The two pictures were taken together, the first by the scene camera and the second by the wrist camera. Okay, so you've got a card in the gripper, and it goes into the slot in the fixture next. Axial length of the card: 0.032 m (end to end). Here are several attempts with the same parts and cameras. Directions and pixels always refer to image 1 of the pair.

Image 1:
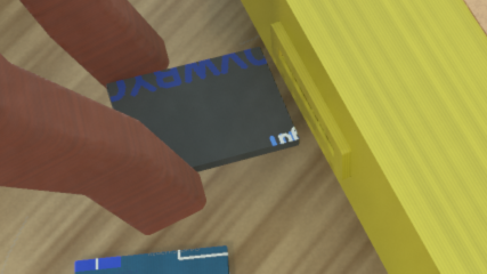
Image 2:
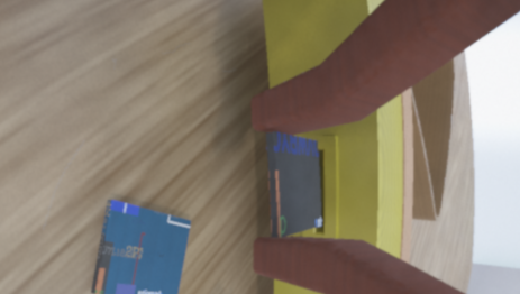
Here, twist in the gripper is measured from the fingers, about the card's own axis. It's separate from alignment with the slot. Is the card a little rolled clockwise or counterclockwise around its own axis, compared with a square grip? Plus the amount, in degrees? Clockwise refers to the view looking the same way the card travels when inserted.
1 deg counterclockwise
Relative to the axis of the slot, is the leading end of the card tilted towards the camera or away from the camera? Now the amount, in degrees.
2 deg away
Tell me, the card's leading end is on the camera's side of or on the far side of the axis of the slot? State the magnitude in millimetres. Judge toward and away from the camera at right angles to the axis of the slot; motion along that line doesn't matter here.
0.4 mm to the far side
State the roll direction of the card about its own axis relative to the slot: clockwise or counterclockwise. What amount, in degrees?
4 deg counterclockwise
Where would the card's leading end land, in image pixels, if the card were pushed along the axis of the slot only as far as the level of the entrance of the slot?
[298, 86]

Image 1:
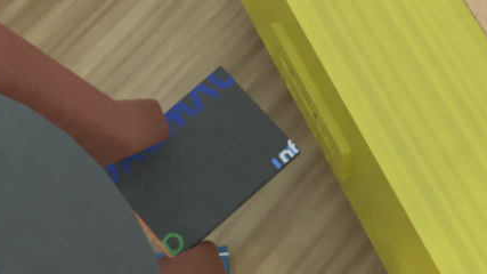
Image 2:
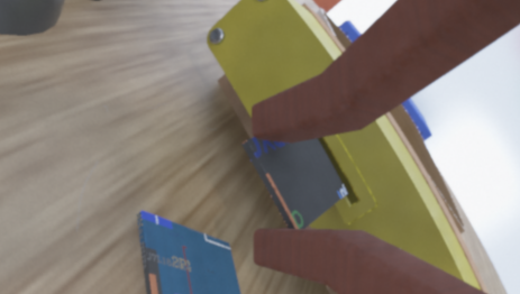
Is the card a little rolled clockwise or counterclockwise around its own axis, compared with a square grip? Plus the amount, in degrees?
23 deg counterclockwise
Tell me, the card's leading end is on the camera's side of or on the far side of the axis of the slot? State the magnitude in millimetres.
0.4 mm to the camera's side
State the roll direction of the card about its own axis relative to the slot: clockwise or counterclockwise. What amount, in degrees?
7 deg clockwise
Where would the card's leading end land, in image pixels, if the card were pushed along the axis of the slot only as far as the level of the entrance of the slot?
[301, 91]

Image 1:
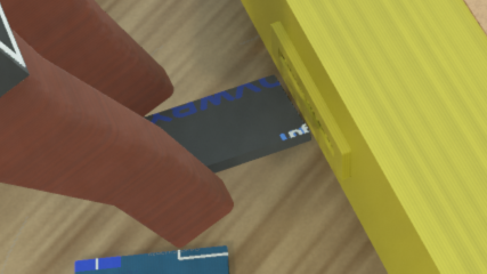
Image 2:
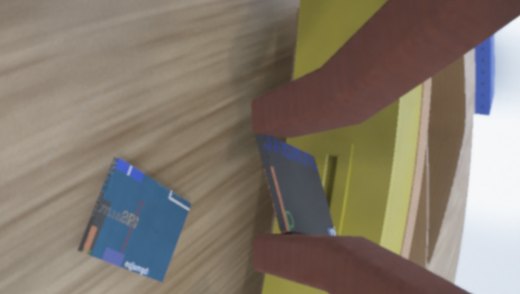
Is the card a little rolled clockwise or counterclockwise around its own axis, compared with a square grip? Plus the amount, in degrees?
18 deg counterclockwise
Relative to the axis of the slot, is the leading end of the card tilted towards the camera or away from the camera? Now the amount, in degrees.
2 deg towards
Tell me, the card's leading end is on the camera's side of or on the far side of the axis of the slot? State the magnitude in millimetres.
0.1 mm to the far side
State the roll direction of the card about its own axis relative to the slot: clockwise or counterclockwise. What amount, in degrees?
28 deg counterclockwise
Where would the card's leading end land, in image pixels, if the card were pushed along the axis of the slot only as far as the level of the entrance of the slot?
[305, 100]

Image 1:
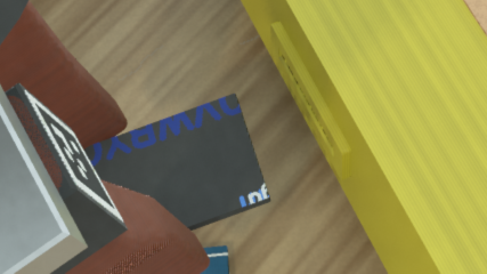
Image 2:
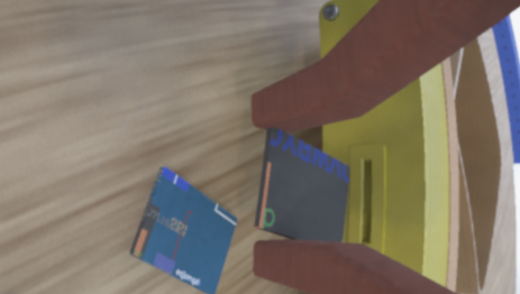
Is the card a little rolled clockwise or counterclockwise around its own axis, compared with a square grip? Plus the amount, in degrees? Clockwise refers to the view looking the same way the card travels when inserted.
2 deg counterclockwise
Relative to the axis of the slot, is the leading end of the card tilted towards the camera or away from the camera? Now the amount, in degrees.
12 deg towards
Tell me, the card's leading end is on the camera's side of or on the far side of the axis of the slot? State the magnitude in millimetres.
0.8 mm to the camera's side
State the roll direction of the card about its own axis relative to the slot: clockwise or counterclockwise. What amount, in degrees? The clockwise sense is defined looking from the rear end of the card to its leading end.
0 deg
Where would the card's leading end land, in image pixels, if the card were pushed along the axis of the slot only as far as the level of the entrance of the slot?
[314, 120]

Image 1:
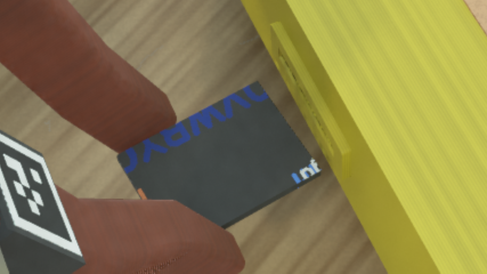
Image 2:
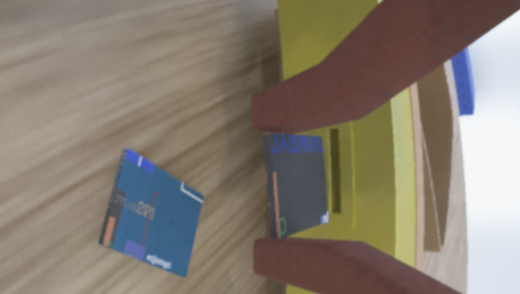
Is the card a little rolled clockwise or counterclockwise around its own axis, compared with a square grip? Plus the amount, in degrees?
1 deg counterclockwise
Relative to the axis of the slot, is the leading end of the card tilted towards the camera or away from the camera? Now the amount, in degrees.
3 deg away
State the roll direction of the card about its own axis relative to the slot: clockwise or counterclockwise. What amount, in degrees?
0 deg
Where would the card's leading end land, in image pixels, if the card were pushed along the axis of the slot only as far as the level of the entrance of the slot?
[311, 117]
